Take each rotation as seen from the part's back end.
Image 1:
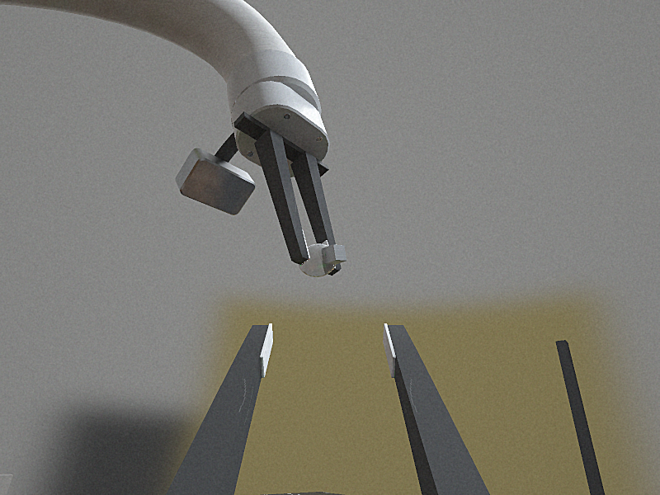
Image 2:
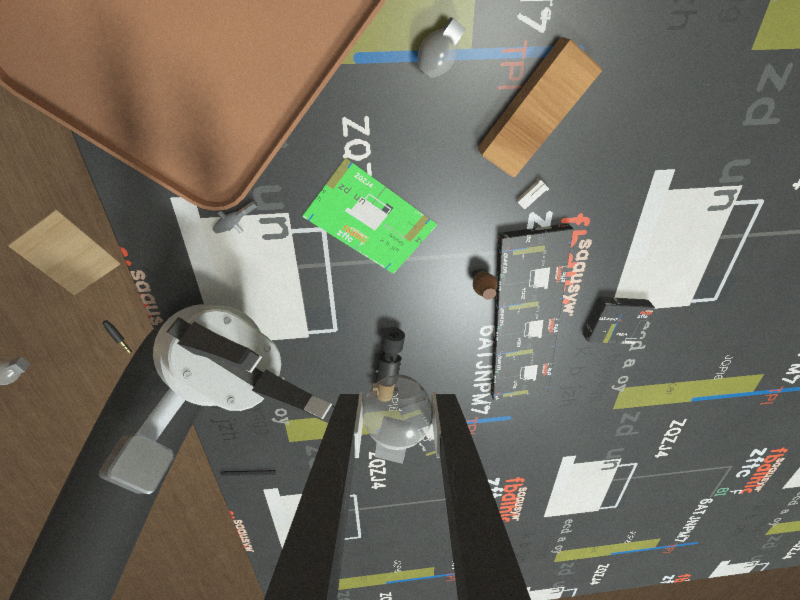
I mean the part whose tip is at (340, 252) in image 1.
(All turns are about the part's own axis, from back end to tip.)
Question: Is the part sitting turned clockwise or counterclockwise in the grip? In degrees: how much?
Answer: 12° clockwise
